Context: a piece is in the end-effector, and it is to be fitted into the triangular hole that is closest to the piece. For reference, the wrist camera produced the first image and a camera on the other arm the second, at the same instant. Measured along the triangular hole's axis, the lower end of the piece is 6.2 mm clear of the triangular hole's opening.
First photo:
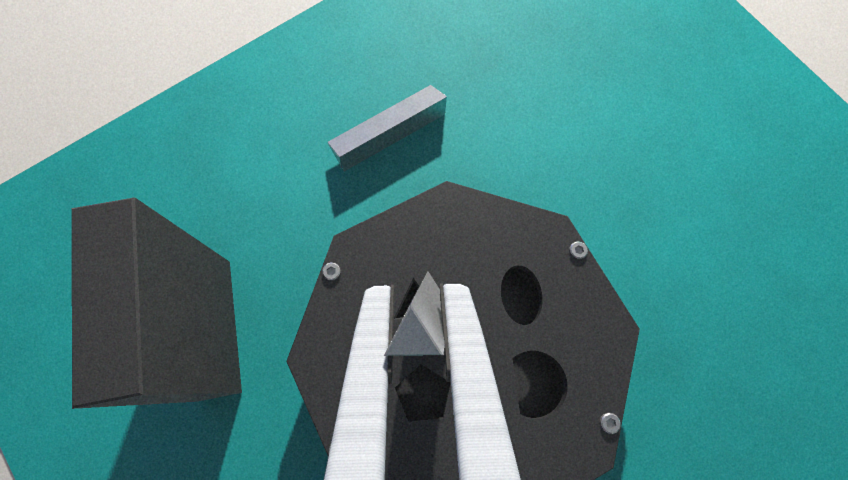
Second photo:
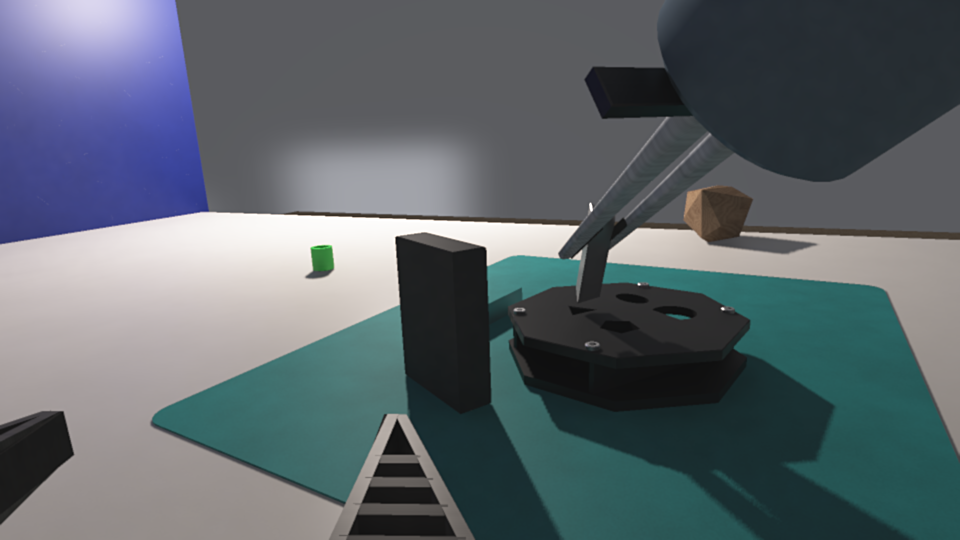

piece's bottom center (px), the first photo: [429, 294]
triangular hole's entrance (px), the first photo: [415, 304]
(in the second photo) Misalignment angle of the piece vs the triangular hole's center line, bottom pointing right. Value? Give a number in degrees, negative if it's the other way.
-7
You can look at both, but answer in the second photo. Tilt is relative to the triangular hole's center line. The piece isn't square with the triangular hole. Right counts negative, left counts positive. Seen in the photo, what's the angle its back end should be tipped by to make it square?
7°
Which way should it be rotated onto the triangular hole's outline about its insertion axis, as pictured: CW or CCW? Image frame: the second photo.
CCW
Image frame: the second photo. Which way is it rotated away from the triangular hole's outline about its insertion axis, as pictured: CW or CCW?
CW
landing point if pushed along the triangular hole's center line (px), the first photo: [428, 297]
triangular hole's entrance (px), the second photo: [579, 310]
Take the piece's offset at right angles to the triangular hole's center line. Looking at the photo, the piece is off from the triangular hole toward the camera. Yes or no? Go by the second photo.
No
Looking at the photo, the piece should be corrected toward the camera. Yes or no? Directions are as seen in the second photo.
Yes
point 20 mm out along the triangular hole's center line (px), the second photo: [579, 272]
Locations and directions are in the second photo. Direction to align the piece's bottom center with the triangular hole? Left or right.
left
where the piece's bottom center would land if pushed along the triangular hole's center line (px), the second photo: [584, 307]
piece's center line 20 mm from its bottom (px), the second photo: [589, 265]
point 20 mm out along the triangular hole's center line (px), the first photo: [415, 293]
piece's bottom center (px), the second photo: [584, 296]
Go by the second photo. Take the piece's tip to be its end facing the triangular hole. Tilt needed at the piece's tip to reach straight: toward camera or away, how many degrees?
Toward, 21°
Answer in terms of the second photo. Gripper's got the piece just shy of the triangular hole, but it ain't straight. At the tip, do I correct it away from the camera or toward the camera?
Toward
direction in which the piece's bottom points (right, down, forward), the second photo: [-0.03, 0.80, 0.60]
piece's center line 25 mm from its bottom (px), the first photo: [422, 312]
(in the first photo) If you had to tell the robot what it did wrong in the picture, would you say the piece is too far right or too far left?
I'd say it's too far right.
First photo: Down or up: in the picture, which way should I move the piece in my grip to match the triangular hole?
down
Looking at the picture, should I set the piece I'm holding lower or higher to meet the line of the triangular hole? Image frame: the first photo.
lower
